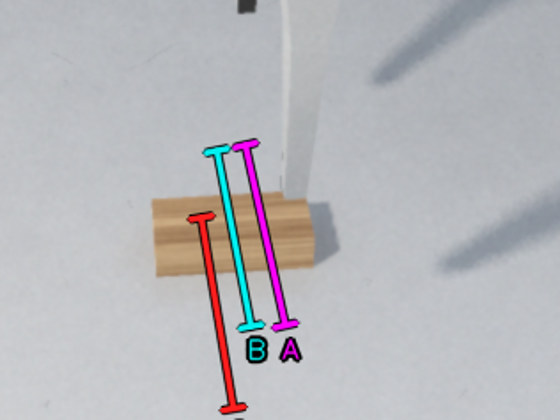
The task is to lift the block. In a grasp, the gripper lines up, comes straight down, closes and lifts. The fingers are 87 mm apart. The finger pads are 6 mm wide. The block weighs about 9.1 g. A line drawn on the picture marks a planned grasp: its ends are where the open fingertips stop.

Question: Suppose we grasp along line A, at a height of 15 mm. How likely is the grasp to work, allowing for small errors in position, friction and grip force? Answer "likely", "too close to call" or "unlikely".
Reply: unlikely
